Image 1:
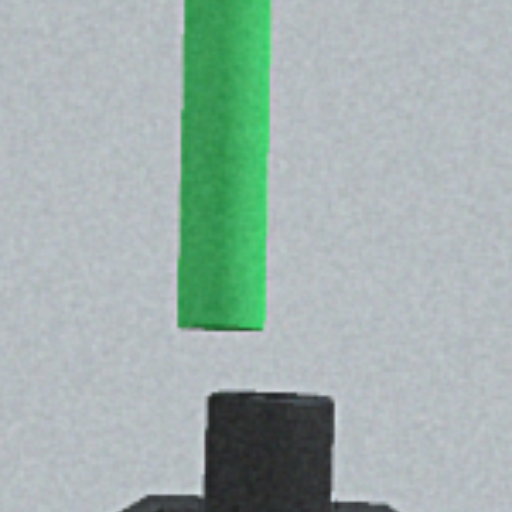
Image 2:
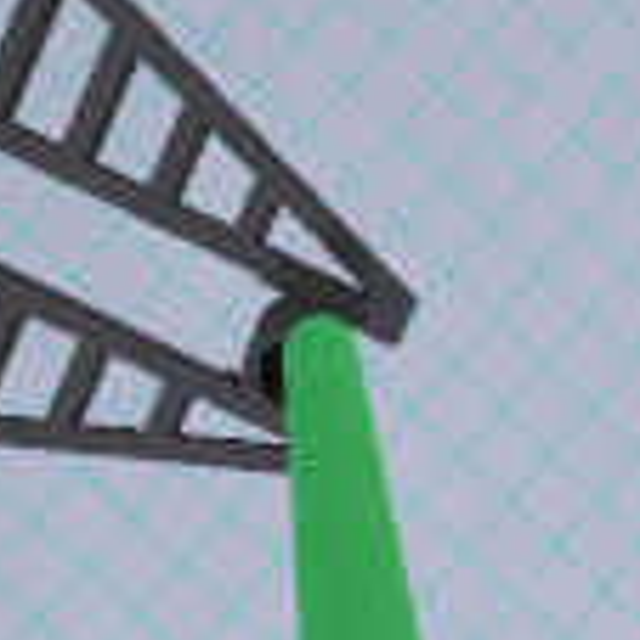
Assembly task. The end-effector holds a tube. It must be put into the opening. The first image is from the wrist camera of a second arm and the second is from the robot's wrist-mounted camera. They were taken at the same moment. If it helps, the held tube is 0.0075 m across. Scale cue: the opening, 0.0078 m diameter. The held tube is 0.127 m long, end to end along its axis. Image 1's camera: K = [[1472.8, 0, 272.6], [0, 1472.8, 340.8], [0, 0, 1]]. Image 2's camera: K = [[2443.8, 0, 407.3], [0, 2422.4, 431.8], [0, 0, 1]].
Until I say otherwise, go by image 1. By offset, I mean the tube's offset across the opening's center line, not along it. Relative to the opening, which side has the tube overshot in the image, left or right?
Left

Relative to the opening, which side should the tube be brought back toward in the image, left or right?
Right

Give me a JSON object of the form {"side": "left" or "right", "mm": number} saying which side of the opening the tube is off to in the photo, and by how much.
{"side": "left", "mm": 4.4}

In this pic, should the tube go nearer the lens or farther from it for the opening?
Nearer

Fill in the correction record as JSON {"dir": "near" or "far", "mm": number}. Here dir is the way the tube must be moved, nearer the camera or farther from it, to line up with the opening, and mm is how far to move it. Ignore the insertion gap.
{"dir": "near", "mm": 1.5}

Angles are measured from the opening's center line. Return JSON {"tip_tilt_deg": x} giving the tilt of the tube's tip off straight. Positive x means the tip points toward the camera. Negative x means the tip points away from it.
{"tip_tilt_deg": 3}

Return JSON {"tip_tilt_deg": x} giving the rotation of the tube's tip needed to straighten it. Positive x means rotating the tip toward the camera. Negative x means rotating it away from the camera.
{"tip_tilt_deg": -3}

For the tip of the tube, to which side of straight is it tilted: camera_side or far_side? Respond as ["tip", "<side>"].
["tip", "camera_side"]
